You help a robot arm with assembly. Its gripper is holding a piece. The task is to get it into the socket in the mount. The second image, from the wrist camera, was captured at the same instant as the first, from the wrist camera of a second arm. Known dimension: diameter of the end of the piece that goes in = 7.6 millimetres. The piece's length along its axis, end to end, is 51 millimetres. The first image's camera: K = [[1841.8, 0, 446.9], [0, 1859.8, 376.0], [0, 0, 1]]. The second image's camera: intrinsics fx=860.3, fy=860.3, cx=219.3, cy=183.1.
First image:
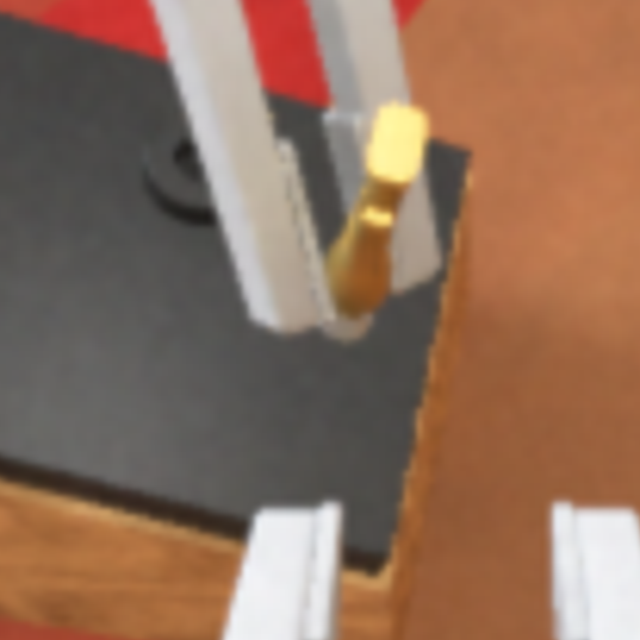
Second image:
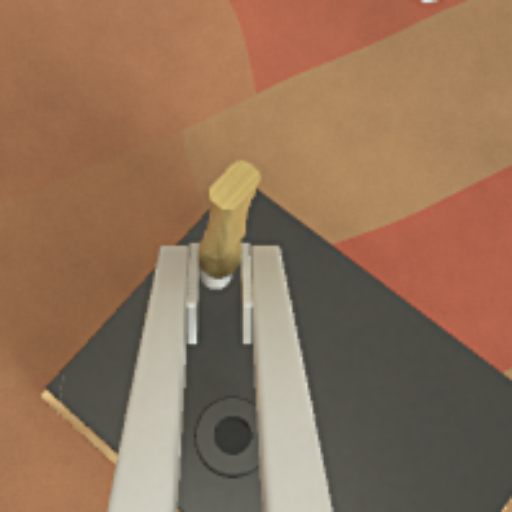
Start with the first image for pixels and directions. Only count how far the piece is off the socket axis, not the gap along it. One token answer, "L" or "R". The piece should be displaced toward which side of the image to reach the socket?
L
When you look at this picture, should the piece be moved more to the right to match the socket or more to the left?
left
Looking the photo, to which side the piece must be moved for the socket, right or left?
Left
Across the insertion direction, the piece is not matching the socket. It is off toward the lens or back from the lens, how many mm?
Toward the lens, 23 mm.
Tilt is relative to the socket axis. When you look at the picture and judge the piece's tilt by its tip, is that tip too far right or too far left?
The tip is too far right.
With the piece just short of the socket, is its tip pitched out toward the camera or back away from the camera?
Back away from the camera
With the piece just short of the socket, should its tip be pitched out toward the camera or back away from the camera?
Out toward the camera
